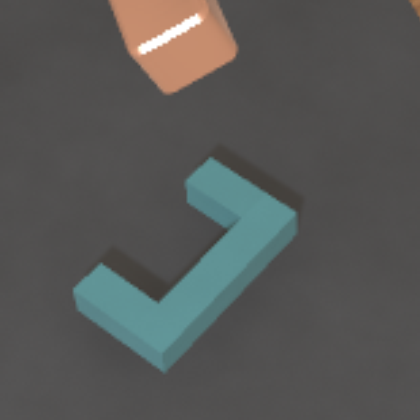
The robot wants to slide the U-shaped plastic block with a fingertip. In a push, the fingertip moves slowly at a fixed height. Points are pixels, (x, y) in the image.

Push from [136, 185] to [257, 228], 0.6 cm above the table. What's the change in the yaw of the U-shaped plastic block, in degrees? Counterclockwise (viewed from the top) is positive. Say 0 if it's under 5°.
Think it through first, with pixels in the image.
In the image, it goes mostly right.
The center of mass is at [198, 268].
The push's line passes above the center of mass.
Pushing right, above the center of mass, turns it clockwise.
Answer: -33
